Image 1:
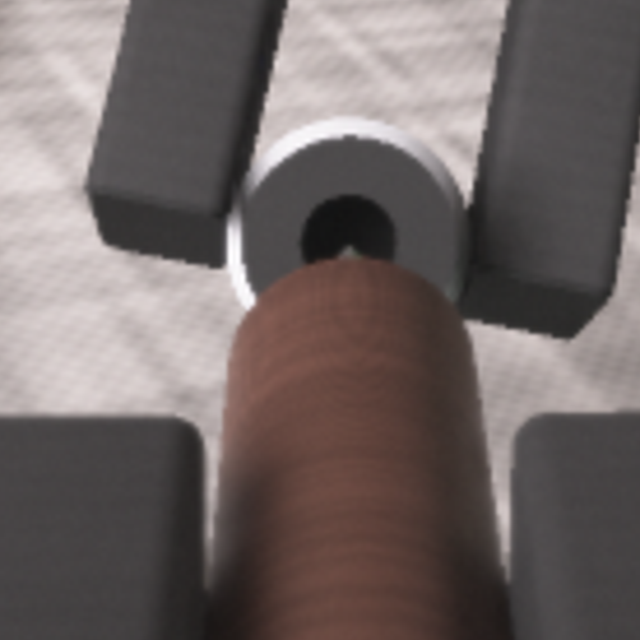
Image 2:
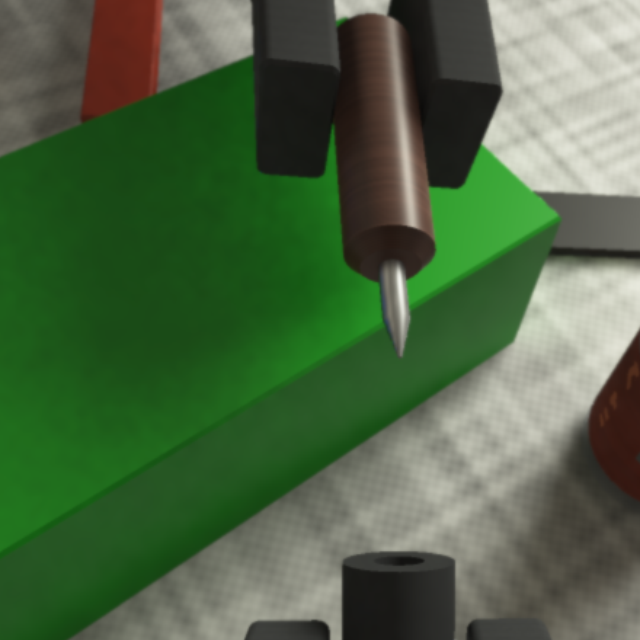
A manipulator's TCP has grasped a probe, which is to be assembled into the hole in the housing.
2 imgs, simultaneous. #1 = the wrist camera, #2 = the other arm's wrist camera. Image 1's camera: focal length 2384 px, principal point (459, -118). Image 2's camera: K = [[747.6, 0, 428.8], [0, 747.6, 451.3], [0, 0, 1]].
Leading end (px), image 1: (349, 251)
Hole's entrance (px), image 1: (349, 243)
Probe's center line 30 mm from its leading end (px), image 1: (355, 536)
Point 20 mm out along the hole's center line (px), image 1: (348, 249)
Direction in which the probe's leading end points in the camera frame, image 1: [-0.05, -0.25, 0.97]
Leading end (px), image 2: (399, 357)
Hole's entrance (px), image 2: (399, 560)
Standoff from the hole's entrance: 0.0248 m
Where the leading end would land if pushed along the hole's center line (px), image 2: (398, 560)
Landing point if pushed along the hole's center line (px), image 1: (349, 243)

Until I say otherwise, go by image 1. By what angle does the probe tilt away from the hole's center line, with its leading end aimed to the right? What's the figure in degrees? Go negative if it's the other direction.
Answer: -1

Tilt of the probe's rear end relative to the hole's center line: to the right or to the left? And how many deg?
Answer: Right, 1°

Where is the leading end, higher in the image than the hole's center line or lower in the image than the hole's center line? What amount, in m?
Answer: 0.0000 m

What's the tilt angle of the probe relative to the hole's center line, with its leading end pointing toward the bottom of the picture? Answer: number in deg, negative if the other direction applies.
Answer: -22

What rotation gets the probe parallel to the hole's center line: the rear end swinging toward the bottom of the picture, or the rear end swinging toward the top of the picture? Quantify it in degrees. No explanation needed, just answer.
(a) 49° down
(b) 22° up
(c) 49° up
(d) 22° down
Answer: b
